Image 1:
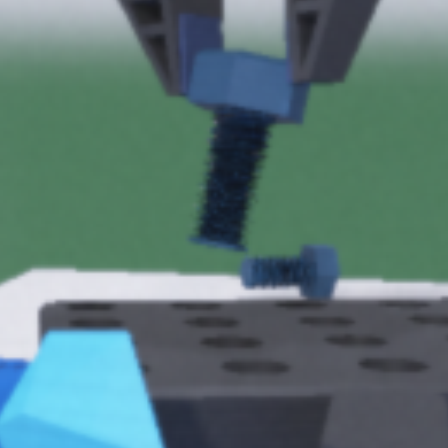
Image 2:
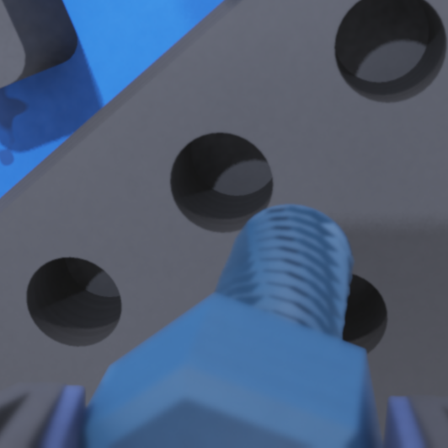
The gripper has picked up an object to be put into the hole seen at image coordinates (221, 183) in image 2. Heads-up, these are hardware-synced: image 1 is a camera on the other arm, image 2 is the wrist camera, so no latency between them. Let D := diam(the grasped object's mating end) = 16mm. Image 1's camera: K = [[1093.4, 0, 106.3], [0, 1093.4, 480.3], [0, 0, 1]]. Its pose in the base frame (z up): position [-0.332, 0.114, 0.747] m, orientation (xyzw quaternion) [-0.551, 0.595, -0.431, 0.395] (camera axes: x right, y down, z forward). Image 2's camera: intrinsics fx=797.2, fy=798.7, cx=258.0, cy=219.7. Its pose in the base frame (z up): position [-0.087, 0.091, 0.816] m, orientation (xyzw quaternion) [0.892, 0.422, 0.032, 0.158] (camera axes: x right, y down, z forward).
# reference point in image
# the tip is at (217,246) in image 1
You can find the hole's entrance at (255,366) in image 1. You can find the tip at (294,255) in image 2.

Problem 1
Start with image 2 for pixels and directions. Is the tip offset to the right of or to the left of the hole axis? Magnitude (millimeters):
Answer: right, 13.1 mm

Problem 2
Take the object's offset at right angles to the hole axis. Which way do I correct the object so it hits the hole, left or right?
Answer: left

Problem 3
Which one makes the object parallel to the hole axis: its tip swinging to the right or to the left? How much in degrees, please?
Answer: left, 3 degrees

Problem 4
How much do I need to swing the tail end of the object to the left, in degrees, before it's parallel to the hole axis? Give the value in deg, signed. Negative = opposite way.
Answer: -3

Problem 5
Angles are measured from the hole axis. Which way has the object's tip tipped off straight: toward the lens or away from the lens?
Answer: Toward the lens, by 11°.

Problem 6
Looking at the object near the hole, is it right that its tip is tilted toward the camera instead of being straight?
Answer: Yes
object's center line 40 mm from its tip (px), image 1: (252,78)
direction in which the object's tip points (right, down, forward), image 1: [-0.18, 0.95, 0.24]
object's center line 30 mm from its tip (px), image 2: (252,405)
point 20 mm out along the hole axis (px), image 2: (204,221)
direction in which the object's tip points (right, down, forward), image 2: [0.18, -0.46, 0.87]
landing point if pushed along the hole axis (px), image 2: (299,195)
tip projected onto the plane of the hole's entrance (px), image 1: (213,359)

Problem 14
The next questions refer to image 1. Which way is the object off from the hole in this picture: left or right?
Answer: left
